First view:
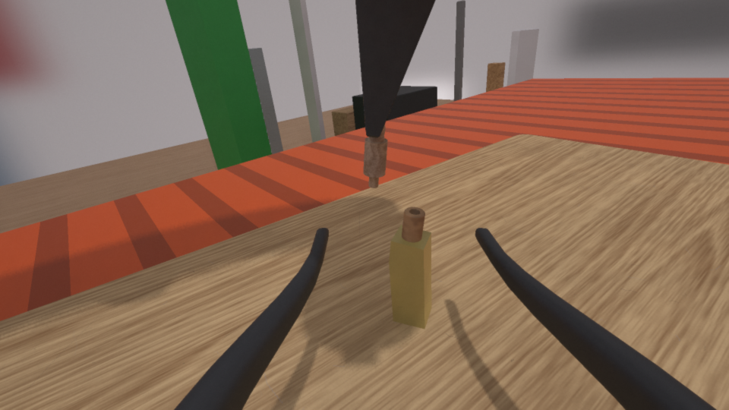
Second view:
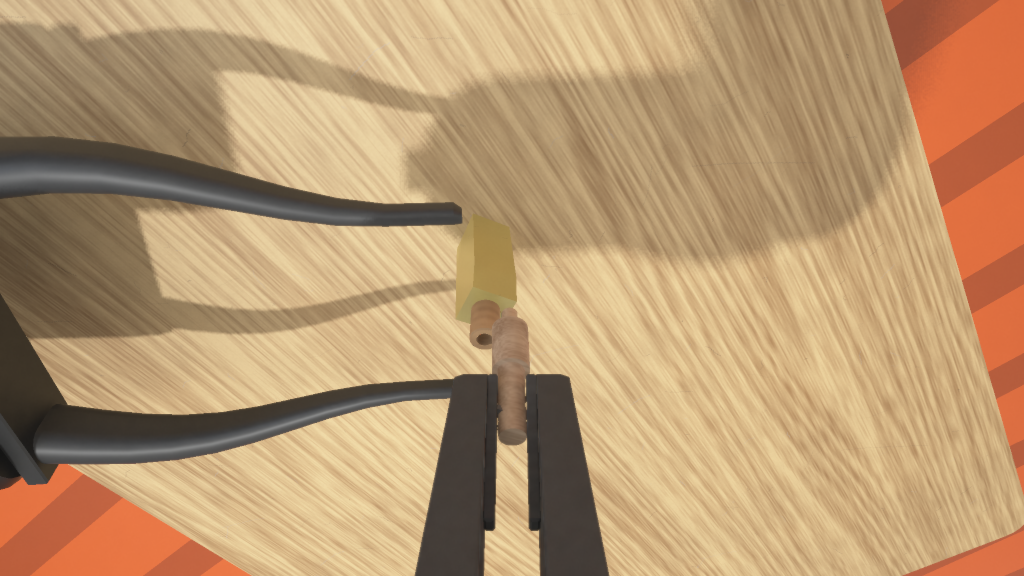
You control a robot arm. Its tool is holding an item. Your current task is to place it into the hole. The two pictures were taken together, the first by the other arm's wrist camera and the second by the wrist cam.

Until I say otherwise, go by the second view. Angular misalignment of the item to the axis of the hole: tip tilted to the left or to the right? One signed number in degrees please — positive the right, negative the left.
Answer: -0.7

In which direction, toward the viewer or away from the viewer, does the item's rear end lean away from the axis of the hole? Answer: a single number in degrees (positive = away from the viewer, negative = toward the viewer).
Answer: +0.5

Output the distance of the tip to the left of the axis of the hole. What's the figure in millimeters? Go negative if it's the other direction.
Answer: -6

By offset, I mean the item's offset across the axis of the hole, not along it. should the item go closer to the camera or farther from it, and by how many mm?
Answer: farther from the camera, 16 mm

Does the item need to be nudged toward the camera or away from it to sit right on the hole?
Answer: Away from it
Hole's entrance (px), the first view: (414, 211)
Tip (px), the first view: (373, 186)
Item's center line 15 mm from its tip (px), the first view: (375, 149)
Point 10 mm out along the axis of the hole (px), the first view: (417, 188)
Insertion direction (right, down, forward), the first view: [-0.03, 0.87, 0.49]
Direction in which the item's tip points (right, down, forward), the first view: [-0.04, 0.88, 0.48]
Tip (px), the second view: (509, 313)
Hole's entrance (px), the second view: (484, 339)
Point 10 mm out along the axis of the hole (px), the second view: (483, 367)
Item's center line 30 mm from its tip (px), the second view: (512, 412)
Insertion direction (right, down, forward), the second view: [-0.01, -0.64, 0.77]
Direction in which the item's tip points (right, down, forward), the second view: [-0.02, -0.64, 0.76]
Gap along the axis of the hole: 7 mm
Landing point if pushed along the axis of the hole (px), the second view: (509, 293)
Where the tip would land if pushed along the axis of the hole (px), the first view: (372, 202)

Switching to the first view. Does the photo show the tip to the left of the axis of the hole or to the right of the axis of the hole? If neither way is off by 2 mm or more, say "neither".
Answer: Left

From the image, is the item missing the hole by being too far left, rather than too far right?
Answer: Yes
